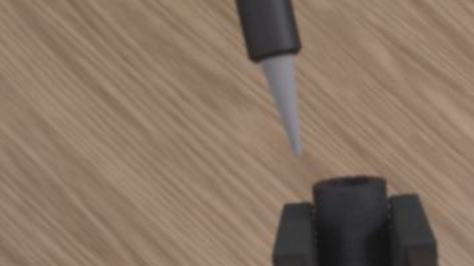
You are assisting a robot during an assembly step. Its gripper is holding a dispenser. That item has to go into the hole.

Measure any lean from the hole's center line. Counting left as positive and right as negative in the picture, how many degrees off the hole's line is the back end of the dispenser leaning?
7.8°
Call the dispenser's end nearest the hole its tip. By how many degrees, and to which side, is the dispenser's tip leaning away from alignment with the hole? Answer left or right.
7.8 degrees, right
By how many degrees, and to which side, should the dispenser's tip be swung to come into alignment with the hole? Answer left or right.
7.8 degrees, left
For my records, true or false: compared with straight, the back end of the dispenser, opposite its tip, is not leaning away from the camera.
False
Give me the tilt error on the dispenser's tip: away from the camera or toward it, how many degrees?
Toward the camera, 5.5°
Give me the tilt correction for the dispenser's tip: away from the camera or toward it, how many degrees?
Away from the camera, 5.5°
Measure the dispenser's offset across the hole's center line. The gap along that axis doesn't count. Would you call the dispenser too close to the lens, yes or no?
Yes
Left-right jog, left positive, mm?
-10 mm
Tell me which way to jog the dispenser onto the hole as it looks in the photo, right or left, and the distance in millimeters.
Right, 10 millimeters
